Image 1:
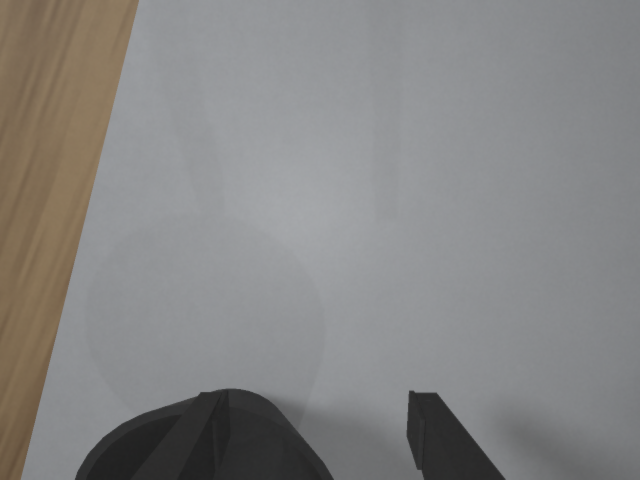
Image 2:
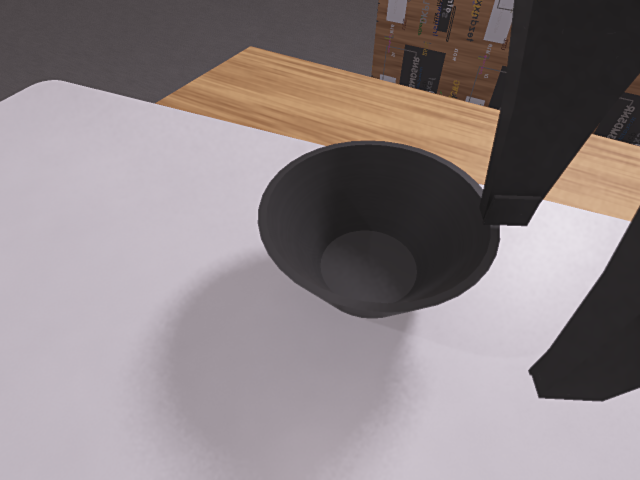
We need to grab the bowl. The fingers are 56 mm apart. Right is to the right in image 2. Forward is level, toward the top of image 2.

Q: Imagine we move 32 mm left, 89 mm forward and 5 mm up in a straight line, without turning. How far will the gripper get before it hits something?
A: All the way
